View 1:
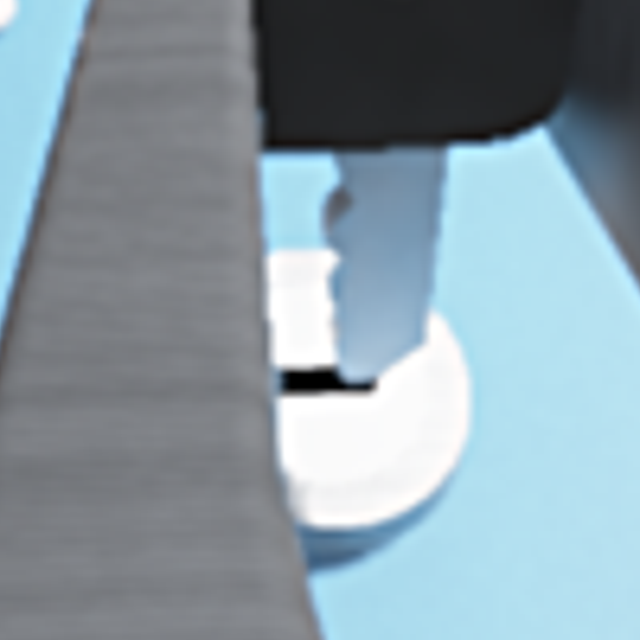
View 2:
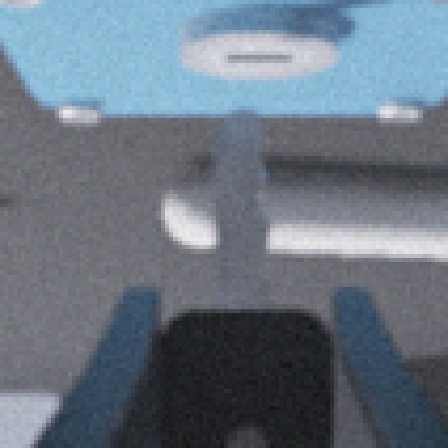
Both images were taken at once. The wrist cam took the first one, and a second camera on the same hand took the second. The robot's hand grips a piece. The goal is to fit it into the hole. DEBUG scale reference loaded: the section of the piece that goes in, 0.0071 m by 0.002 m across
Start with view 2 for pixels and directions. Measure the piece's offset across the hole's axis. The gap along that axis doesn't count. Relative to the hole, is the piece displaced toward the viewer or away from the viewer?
Toward the viewer
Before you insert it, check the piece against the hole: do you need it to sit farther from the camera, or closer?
Farther
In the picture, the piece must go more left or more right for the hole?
More right
